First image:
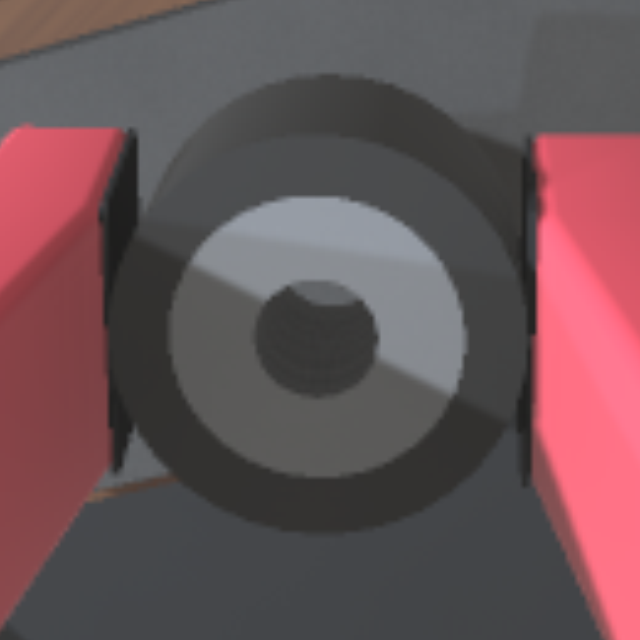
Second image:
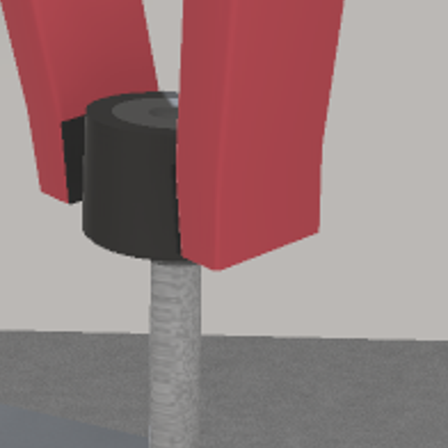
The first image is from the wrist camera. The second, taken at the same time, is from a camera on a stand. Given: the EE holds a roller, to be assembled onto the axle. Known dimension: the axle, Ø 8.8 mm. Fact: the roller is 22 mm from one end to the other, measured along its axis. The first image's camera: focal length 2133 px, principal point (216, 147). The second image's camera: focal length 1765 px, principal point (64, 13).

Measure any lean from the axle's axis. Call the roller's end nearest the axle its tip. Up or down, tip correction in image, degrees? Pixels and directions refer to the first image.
Down 4°
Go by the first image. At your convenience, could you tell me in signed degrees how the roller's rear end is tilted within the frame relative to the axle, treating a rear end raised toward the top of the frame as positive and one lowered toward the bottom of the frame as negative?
-4°
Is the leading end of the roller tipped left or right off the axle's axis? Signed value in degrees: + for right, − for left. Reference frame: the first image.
-7
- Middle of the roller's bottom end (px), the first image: (331, 253)
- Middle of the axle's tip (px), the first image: (362, 242)
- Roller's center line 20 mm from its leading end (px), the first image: (317, 331)
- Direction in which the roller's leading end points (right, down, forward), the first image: [0.10, -0.24, 0.97]
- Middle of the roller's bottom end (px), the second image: (169, 234)
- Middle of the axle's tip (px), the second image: (176, 261)
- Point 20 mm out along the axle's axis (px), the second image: (177, 146)
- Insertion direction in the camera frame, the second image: [-0.01, 1.00, 0.06]
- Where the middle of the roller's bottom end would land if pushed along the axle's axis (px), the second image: (169, 259)
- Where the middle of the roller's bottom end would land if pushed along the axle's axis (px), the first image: (341, 241)
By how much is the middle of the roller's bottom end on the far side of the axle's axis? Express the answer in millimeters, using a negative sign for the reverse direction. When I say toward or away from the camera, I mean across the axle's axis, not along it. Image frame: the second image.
1.4
